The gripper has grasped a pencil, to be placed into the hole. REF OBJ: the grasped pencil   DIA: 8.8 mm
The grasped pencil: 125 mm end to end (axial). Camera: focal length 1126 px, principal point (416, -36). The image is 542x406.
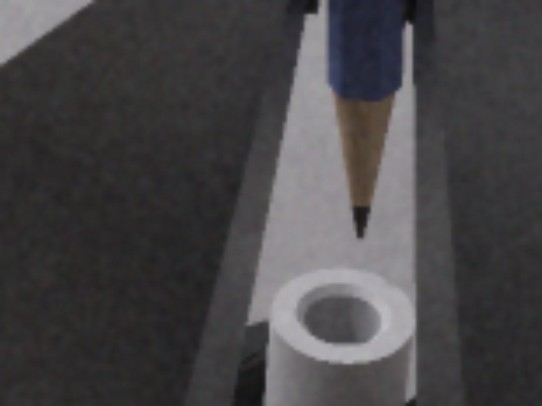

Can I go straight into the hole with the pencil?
Not yet. Swing the pencil's tail end 4° to the right, pivoting on its leading end. Move the pencil 1 mm to the left and 7 mm nearer to the camera. Then guide it straight in.
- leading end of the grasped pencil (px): (360, 237)
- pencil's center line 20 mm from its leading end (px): (364, 90)
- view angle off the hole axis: 52°
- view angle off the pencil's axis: 54°
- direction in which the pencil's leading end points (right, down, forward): [-0.04, 0.93, 0.37]
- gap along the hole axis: 6 mm
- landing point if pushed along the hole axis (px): (356, 279)
